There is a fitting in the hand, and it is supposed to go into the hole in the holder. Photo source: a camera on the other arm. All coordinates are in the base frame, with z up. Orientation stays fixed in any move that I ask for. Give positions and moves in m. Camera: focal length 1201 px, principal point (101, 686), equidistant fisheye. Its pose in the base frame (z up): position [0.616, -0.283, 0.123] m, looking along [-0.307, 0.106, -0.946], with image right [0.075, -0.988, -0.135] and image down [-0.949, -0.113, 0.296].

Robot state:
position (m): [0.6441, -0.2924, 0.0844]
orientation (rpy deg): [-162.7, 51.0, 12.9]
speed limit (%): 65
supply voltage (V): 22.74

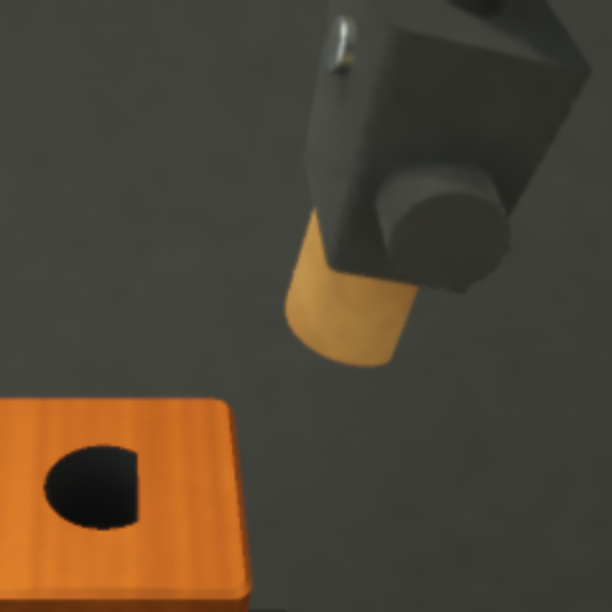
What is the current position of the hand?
[0.6441, -0.2924, 0.0844]

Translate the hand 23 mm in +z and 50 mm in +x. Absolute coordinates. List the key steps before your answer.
Now at [0.6441, -0.2924, 0.0844]
Move by [0.0500, 0.0000, 0.0230]
x: 0.6441 + 0.0500 = 0.6941
y: -0.2924 + 0.0000 = -0.2924
z: 0.0844 + 0.0230 = 0.1074
Answer: [0.6941, -0.2924, 0.1074]

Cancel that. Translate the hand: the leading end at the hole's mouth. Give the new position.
[0.6341, -0.2805, 0.0790]
